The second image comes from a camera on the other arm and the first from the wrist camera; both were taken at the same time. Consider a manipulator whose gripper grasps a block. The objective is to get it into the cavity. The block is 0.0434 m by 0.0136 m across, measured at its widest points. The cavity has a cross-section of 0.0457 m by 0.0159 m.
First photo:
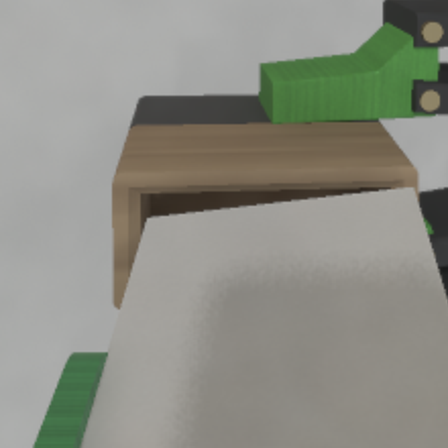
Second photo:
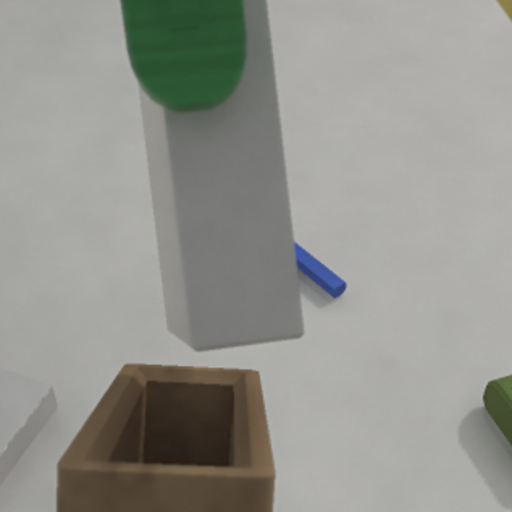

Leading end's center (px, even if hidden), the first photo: (285, 236)
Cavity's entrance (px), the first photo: (268, 237)
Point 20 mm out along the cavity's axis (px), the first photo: (279, 296)
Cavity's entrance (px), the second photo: (182, 406)
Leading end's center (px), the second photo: (223, 335)
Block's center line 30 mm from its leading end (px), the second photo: (199, 131)
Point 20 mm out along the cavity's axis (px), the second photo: (189, 275)
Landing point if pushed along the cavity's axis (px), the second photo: (219, 411)
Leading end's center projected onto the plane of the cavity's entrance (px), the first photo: (278, 207)
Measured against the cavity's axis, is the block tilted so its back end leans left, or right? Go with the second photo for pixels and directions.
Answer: Left
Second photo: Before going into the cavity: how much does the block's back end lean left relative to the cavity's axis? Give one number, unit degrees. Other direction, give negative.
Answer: +10
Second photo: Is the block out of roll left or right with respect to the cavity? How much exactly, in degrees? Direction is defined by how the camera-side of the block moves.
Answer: Right, 9°
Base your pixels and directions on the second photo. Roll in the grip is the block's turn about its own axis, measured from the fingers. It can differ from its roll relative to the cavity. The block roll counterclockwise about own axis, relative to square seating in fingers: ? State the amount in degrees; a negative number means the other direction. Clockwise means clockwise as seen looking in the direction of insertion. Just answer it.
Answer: +8
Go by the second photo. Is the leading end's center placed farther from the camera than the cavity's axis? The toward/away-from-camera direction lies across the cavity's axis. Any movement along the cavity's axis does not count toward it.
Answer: No
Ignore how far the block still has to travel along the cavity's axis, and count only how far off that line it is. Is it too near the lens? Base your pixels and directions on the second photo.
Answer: Yes
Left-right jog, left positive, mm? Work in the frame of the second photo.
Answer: 5.5 mm
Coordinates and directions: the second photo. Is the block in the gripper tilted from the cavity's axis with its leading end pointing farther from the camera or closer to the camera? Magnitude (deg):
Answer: Closer, 6°
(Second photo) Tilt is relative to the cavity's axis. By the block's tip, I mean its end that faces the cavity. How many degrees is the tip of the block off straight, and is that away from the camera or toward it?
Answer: 6°, toward the camera
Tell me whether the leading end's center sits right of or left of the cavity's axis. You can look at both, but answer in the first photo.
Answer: Right
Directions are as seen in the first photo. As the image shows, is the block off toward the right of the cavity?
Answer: Yes
